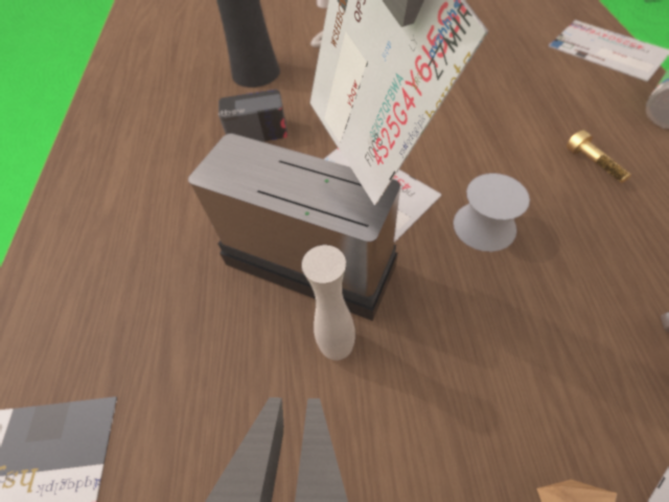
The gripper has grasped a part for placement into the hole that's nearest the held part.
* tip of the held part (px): (342, 152)
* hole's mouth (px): (330, 175)
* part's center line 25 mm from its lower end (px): (355, 115)
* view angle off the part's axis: 34°
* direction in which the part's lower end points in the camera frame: [-0.19, 0.31, 0.93]
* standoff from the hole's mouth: 17.0 mm
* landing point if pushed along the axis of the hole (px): (343, 180)
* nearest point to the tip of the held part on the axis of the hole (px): (327, 147)
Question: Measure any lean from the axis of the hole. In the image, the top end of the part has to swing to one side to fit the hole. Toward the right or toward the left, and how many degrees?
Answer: Toward the left, 13°
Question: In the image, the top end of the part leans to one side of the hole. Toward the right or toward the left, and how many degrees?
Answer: Toward the right, 13°
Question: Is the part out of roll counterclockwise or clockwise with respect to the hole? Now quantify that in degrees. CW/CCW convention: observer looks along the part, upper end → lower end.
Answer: 34° clockwise
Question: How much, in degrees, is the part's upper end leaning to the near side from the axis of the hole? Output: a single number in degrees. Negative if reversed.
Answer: 15
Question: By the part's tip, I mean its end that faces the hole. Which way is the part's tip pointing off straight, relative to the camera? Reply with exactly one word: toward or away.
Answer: away
